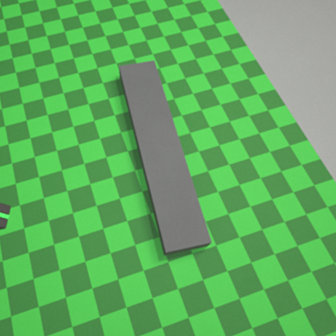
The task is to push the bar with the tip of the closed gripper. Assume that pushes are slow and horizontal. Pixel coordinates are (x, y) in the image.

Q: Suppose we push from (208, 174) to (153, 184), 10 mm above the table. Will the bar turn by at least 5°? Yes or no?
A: Yes

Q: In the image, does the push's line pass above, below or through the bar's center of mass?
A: Below it

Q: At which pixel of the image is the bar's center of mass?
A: (158, 146)
